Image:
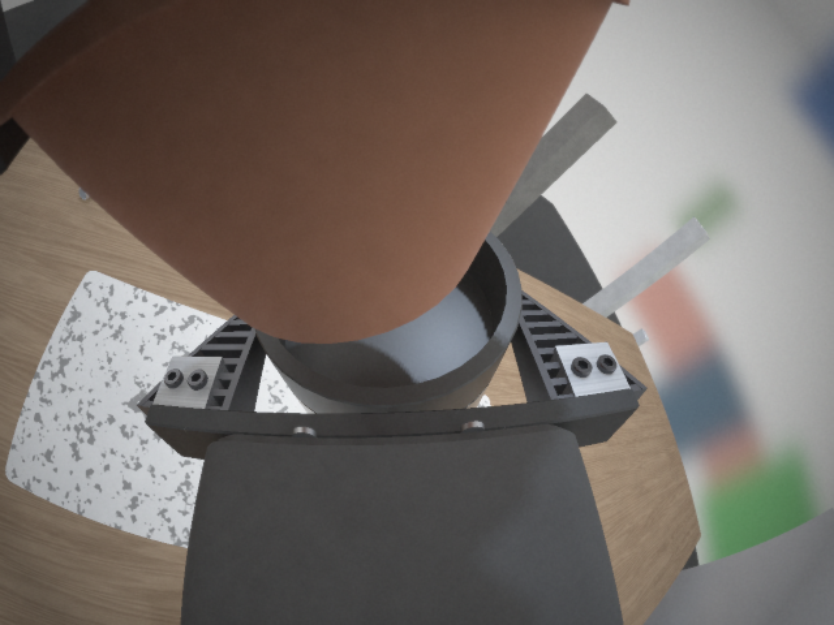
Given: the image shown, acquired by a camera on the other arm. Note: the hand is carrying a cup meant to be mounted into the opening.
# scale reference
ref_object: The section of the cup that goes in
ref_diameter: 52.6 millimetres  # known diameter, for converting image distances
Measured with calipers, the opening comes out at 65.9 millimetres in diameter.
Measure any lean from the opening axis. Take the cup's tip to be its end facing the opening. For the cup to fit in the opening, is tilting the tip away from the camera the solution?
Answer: No

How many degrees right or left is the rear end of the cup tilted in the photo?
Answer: 2° left.

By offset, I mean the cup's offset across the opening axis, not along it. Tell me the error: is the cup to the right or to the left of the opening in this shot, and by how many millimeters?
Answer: To the left, 9 millimeters

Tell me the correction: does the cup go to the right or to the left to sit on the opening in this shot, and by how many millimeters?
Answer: To the right, 9 millimeters

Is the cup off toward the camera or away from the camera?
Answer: toward the camera

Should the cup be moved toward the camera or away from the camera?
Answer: away from the camera
